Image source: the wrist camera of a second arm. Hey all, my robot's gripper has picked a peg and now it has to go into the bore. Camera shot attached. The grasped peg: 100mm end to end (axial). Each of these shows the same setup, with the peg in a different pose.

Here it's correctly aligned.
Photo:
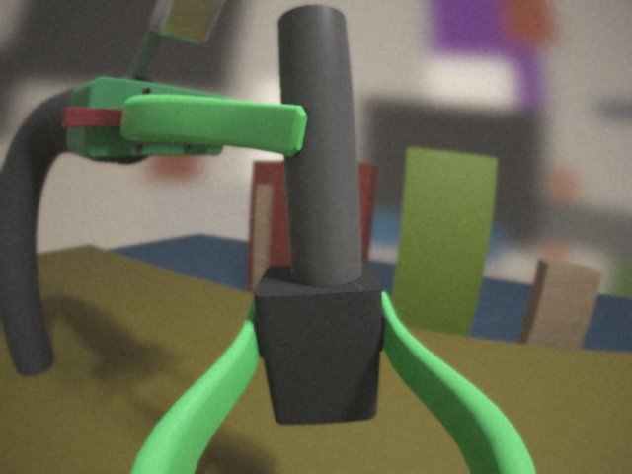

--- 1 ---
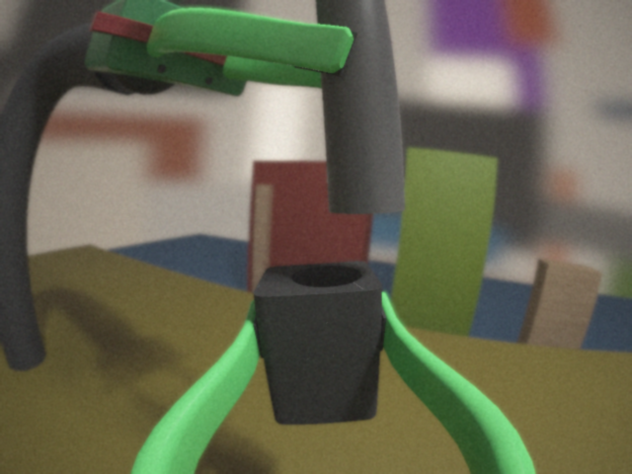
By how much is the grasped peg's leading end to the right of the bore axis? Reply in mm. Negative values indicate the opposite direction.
+15
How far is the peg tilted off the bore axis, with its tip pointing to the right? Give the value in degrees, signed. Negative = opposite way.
0
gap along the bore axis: 24 mm
